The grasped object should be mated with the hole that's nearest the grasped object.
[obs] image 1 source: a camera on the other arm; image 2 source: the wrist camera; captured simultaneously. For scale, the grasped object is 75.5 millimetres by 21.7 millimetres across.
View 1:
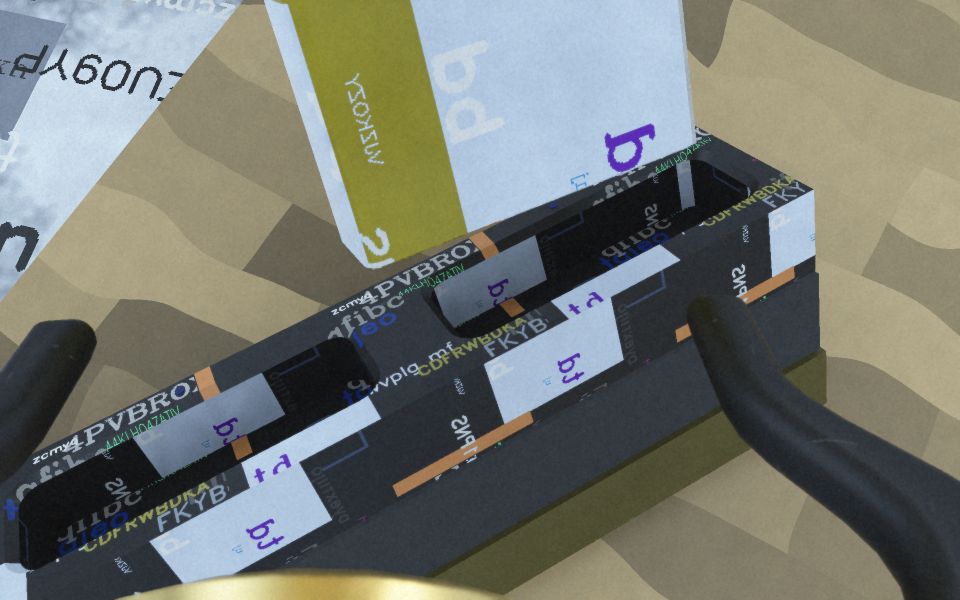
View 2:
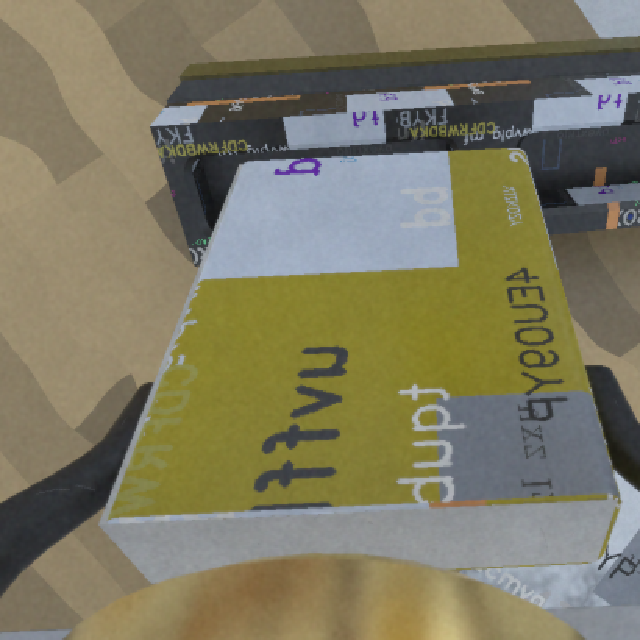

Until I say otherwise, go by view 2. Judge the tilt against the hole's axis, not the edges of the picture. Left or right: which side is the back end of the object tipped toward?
Left
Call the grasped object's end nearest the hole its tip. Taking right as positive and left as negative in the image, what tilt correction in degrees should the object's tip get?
-5°
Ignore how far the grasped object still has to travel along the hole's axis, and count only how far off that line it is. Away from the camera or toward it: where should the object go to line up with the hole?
Away from it
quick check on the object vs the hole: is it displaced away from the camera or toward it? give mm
toward the camera, 9.7 mm
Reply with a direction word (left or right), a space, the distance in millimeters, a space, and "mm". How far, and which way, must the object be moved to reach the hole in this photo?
left 16.8 mm
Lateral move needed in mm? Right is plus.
-16.8 mm
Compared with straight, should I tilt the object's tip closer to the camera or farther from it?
Farther from the camera.
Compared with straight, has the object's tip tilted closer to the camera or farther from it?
Closer to the camera.
